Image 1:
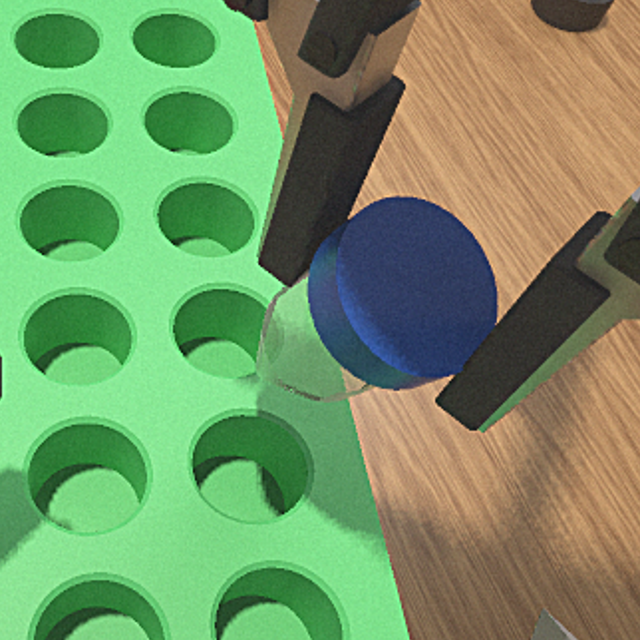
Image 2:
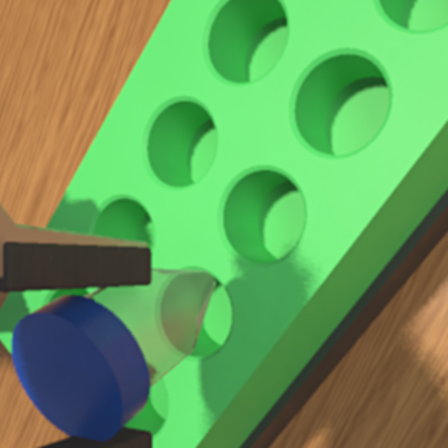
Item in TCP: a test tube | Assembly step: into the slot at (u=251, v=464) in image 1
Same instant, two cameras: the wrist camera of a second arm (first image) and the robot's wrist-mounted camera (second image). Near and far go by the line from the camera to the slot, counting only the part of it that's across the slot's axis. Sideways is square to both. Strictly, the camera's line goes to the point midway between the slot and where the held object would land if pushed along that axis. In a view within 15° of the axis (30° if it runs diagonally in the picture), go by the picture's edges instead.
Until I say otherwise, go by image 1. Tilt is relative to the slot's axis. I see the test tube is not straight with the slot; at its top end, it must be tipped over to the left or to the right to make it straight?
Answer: It must be tipped to the left.
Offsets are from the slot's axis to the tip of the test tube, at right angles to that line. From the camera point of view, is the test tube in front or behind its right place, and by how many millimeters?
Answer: Behind, 16.2 mm
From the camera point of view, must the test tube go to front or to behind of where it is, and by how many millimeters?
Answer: To front, 16.2 mm
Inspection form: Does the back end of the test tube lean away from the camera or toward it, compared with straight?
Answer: The back end leans 9° toward the camera.
